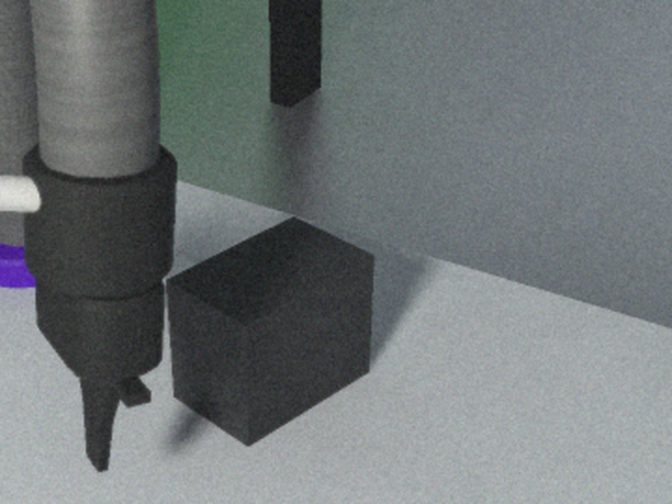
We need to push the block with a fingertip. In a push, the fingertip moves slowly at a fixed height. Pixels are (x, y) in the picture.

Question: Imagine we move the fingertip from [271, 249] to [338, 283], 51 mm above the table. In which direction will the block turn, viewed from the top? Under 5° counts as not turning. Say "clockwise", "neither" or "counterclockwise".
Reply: clockwise
